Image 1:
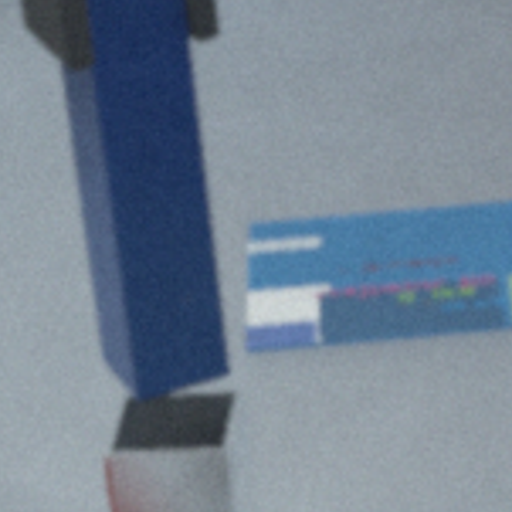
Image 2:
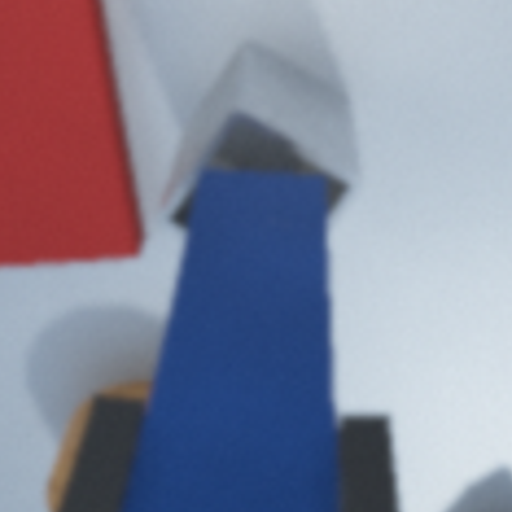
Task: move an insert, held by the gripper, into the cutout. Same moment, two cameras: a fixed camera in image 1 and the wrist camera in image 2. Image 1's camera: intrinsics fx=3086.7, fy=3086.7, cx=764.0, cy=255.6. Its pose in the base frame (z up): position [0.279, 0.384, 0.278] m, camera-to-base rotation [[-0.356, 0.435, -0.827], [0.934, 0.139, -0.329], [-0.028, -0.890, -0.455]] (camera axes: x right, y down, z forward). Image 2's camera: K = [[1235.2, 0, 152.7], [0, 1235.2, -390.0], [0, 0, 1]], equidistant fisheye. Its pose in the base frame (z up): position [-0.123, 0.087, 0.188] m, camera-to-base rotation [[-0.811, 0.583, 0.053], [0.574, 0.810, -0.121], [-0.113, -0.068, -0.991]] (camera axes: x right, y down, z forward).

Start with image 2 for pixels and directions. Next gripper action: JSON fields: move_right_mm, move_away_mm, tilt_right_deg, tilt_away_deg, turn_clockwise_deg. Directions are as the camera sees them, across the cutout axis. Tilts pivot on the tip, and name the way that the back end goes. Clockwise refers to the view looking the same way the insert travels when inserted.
{"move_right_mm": -0.1, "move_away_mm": 0.8, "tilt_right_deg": 0, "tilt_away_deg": 0, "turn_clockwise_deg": 29}
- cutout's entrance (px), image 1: (174,421)
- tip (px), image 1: (167,371)
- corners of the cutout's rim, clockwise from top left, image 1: (127,396), (236,391), (223,447), (110,452)
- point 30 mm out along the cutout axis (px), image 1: (151,252)
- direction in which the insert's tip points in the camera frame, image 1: [0.03, 0.89, 0.46]
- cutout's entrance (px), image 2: (259,204)
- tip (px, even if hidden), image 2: (258,225)
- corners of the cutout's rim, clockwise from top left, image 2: (239,120), (352,185), (278,283), (167,220)
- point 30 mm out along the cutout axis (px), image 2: (250,309)
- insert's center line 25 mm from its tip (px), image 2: (250,318)
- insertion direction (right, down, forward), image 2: [0.11, 0.07, 0.99]
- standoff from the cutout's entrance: 8.6 mm
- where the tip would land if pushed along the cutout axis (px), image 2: (260,198)
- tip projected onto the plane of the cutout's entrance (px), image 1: (173,419)
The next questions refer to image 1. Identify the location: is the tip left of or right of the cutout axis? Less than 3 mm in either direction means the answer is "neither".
neither
